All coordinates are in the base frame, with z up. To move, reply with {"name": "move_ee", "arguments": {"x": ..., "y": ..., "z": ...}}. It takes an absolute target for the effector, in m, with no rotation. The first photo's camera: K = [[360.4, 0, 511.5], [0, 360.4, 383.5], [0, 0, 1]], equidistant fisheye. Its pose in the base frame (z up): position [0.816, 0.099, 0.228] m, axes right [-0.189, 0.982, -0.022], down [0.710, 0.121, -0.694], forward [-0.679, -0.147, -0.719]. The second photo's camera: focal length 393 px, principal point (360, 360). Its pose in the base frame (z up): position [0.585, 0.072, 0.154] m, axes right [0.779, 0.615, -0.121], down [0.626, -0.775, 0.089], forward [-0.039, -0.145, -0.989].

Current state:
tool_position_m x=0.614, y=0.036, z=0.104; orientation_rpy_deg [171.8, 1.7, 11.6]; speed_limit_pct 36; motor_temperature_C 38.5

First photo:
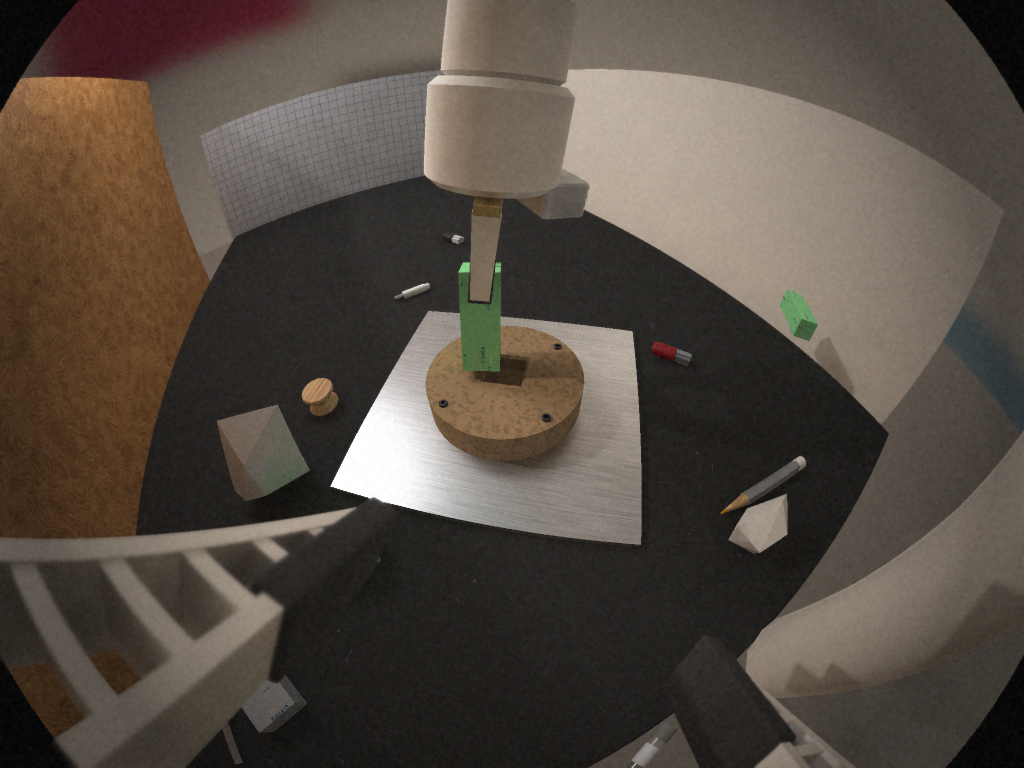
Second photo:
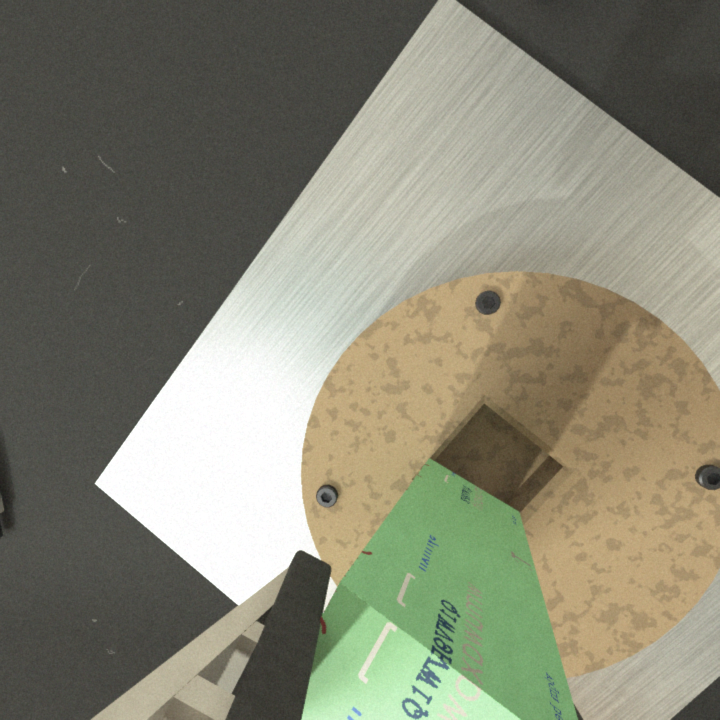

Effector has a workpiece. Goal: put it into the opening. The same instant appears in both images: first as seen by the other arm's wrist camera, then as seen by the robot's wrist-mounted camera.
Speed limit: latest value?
36%
